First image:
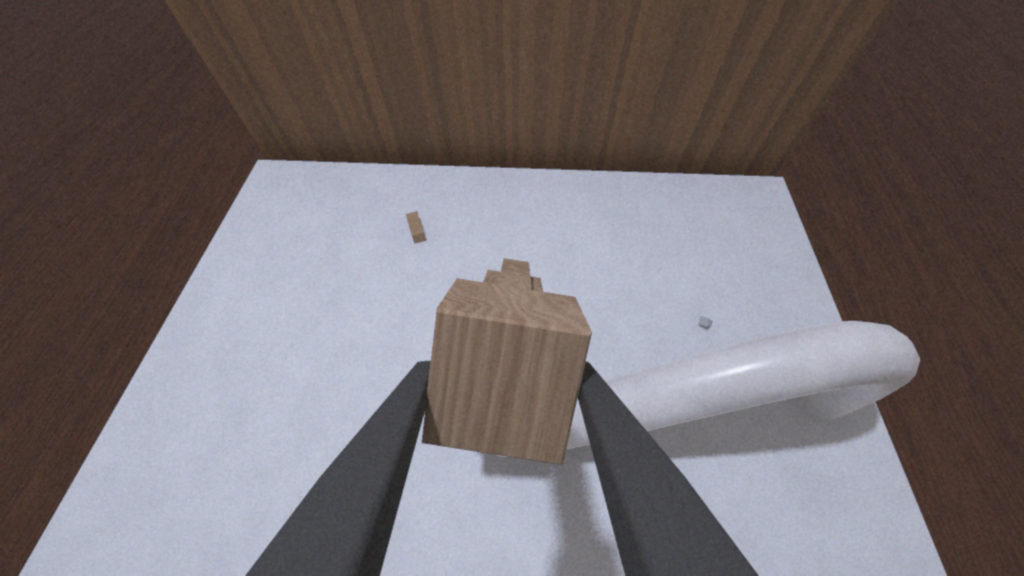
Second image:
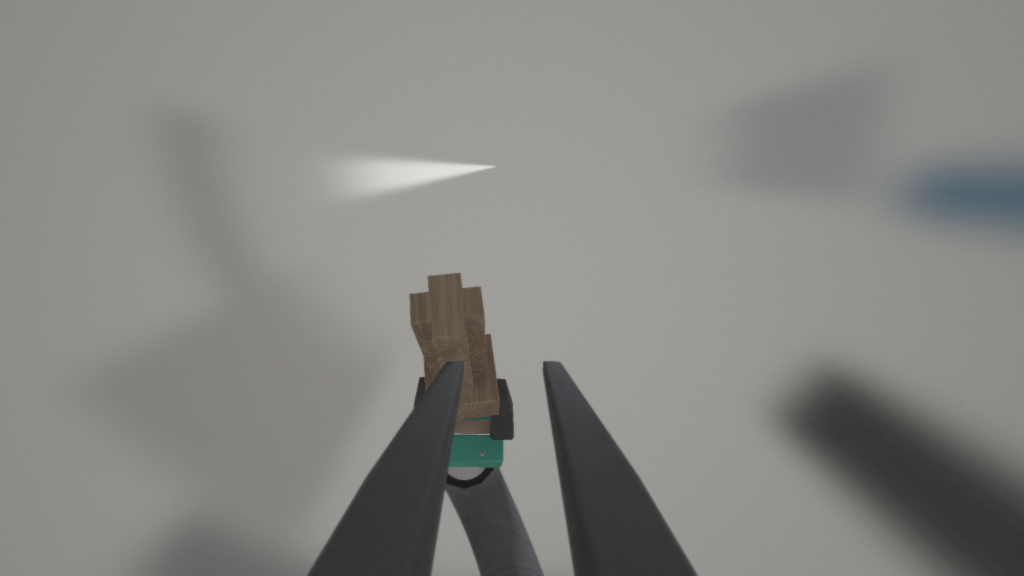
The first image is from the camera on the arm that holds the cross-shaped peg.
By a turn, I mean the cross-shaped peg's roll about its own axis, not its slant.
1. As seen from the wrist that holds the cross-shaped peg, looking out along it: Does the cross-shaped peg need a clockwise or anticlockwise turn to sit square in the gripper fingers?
anticlockwise
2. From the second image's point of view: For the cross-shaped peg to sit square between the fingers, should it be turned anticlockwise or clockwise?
clockwise
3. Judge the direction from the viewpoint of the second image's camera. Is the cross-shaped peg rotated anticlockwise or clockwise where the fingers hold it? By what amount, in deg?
anticlockwise, 8°
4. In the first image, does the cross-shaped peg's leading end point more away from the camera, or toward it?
away
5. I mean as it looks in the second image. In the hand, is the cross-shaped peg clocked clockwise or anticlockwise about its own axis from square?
anticlockwise
